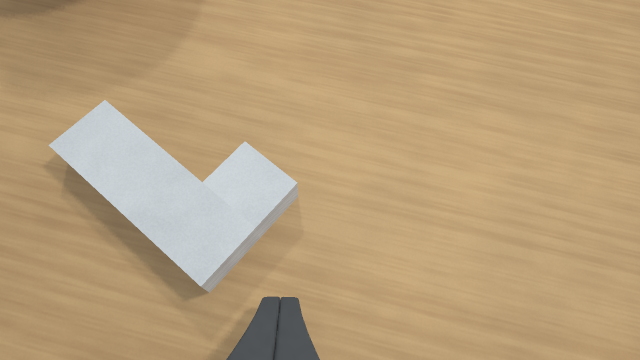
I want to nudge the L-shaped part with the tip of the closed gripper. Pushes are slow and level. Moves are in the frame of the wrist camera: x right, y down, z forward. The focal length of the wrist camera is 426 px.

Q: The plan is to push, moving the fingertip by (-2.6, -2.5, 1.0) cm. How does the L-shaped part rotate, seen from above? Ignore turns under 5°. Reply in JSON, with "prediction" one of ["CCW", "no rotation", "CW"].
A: {"prediction": "no rotation"}
